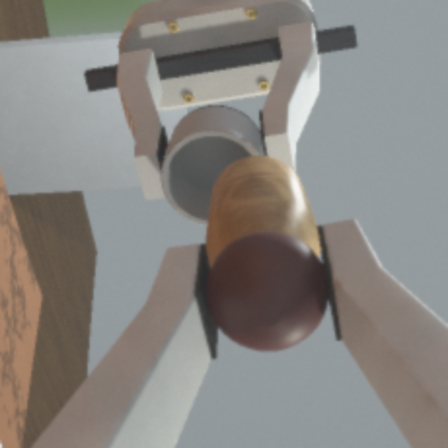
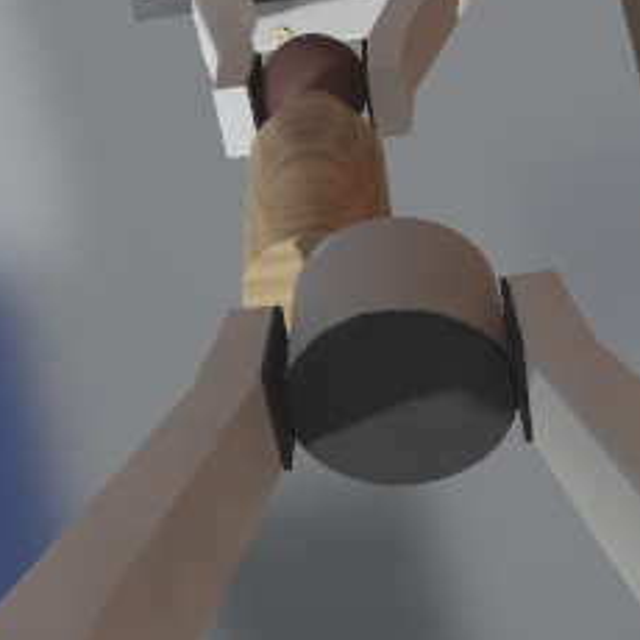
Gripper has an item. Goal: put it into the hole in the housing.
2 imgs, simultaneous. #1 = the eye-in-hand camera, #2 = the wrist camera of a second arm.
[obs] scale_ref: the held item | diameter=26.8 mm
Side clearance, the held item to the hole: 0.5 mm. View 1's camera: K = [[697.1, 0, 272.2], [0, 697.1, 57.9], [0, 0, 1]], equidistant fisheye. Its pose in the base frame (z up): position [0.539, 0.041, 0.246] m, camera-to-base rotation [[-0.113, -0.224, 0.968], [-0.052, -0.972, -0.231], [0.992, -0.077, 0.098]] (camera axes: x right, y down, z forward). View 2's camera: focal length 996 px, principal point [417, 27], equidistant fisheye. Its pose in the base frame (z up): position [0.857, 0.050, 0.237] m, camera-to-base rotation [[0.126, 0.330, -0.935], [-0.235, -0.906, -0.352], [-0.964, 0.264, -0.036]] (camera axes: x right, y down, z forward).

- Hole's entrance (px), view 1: [213, 179]
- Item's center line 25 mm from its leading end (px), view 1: [261, 228]
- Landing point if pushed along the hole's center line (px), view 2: [320, 333]
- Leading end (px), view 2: [322, 295]
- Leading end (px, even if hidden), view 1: [258, 201]
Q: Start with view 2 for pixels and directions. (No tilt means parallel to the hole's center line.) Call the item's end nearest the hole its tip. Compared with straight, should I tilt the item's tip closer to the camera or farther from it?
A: Closer to the camera.
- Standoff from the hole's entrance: 10.2 mm
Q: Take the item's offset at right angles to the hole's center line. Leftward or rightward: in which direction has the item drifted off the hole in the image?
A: Leftward
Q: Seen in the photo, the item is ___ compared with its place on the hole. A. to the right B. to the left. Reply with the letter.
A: B
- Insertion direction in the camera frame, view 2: [0.05, 0.35, -0.94]
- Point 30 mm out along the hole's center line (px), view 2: [390, 203]
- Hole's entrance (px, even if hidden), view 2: [395, 301]
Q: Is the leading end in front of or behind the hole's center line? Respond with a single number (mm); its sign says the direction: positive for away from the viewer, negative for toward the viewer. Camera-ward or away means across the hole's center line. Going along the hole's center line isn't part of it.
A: 6.4
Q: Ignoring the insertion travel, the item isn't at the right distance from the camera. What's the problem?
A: It's too far from the camera.
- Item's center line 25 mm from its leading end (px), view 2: [318, 202]
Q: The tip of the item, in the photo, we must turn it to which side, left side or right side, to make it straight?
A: left
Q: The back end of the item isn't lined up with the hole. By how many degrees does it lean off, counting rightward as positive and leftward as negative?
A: -4°
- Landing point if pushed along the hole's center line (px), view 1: [257, 186]
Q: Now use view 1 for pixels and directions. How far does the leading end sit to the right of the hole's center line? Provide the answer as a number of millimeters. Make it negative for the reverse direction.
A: 13.2
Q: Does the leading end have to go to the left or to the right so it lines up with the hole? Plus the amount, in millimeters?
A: 13.2 mm left
